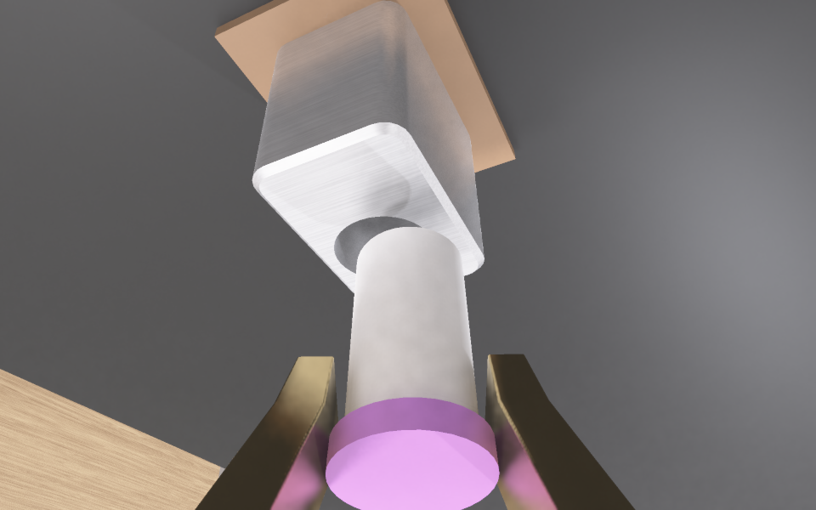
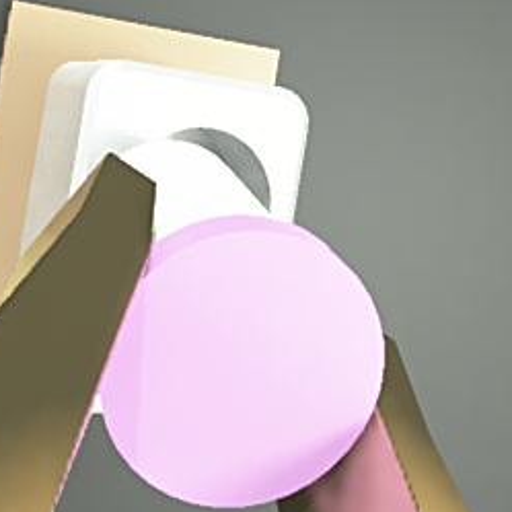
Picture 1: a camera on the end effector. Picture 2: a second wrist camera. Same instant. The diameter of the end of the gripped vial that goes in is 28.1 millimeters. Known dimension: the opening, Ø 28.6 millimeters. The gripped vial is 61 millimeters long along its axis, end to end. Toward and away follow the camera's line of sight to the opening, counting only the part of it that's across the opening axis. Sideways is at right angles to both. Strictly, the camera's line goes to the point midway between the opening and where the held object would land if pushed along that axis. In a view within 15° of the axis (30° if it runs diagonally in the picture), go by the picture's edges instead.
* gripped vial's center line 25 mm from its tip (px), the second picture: (190, 267)
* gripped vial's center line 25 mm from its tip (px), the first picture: (410, 336)
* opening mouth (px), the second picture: (199, 202)
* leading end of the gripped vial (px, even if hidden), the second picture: (164, 219)

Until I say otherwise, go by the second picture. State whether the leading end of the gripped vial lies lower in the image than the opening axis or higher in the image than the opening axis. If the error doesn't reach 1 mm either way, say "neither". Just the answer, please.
lower
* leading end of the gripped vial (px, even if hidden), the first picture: (409, 264)
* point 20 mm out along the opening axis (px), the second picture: (233, 218)
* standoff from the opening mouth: 10.3 mm

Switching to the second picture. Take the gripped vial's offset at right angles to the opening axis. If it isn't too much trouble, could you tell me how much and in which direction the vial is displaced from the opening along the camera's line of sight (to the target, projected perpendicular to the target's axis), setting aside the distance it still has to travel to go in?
7.7 mm toward the camera
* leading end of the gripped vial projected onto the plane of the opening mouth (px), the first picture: (409, 235)

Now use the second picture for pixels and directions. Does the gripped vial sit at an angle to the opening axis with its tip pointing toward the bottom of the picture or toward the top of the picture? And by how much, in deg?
10° up

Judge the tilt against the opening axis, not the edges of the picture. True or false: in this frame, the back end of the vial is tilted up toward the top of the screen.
False
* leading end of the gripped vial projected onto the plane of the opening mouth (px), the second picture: (150, 210)
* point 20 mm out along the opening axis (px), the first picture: (383, 308)
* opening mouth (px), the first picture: (384, 249)

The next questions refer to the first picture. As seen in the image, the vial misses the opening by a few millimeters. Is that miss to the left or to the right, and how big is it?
To the right, 7.0 mm

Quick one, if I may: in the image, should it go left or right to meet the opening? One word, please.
left
